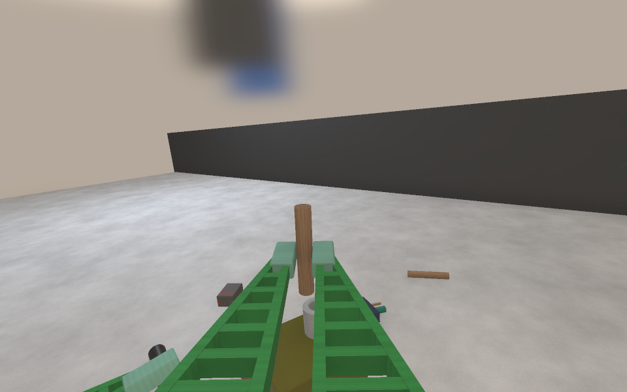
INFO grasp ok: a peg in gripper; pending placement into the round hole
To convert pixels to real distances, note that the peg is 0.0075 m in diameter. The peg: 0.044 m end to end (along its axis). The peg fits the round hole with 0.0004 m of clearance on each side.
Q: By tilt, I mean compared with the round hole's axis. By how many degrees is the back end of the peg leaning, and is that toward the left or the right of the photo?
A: 2°, toward the right.

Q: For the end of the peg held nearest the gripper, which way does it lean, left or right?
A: right

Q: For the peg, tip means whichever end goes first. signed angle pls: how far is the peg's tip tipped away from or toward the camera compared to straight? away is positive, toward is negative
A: +4°

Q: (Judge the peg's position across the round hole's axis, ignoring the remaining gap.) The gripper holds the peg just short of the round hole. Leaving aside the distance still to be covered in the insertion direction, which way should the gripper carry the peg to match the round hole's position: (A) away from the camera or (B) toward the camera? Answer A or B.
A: B

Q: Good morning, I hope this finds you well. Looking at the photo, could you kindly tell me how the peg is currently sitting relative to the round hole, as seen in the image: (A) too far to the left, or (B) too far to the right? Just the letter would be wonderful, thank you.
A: A

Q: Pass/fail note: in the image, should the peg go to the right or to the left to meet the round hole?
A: To the right

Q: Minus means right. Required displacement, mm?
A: -4.8 mm
